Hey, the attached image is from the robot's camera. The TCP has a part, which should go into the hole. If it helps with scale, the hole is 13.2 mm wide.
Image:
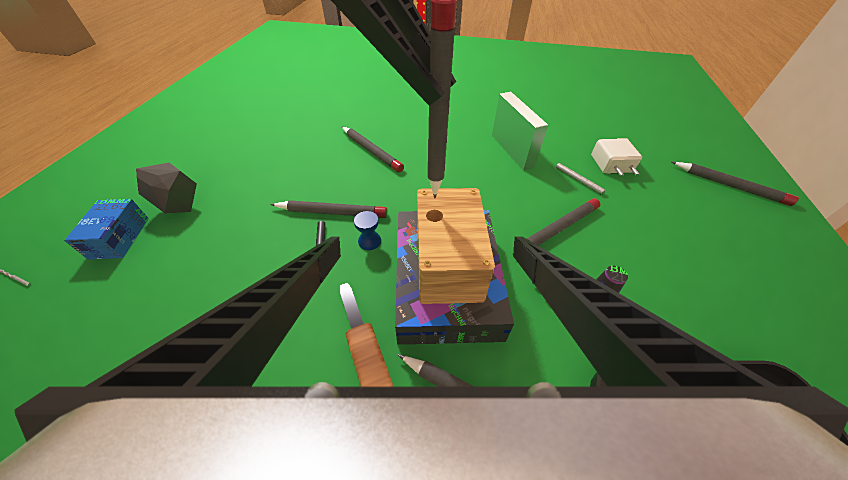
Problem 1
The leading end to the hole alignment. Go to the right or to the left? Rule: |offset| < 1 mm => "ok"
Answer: ok
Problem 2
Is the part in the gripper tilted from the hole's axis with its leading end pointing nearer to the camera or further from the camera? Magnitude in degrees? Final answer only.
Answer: 0°
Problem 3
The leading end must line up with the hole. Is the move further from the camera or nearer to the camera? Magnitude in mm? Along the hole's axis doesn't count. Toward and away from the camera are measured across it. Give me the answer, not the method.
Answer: Nearer, 7.4 mm
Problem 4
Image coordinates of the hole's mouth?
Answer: [434, 215]
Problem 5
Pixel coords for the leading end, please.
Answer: [434, 198]
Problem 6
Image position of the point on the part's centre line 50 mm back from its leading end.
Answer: [437, 140]
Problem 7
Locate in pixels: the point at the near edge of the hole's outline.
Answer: [434, 221]
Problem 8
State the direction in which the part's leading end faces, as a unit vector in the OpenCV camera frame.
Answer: [-0.01, 0.65, 0.76]
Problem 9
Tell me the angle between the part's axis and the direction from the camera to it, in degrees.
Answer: 47°
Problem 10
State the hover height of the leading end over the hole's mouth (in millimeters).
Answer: 11.5 mm
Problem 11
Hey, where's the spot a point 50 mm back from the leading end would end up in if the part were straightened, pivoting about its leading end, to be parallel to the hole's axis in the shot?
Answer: [437, 140]
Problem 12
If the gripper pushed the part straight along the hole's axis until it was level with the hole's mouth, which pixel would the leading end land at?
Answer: [434, 208]
